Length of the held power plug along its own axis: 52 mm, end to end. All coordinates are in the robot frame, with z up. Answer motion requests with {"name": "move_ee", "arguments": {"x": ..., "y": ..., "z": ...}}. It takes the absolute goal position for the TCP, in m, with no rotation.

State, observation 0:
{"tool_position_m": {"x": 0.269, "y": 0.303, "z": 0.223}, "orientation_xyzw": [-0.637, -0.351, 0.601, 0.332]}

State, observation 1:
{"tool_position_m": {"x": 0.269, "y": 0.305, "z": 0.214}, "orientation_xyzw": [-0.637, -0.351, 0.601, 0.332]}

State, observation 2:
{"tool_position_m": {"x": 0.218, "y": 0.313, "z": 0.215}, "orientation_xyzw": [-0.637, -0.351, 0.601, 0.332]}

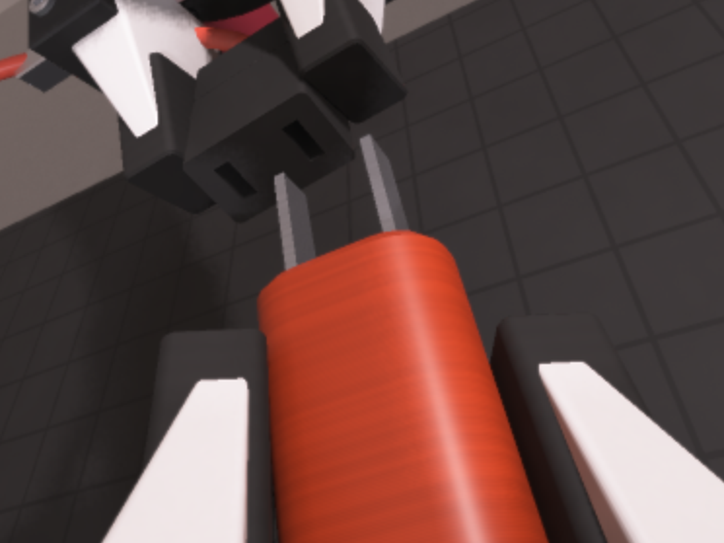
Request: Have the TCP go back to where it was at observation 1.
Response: {"name": "move_ee", "arguments": {"x": 0.269, "y": 0.305, "z": 0.214}}
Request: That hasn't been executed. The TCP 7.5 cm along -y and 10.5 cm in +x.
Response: {"name": "move_ee", "arguments": {"x": 0.323, "y": 0.238, "z": 0.215}}
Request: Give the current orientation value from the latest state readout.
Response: [-0.637, -0.351, 0.601, 0.332]
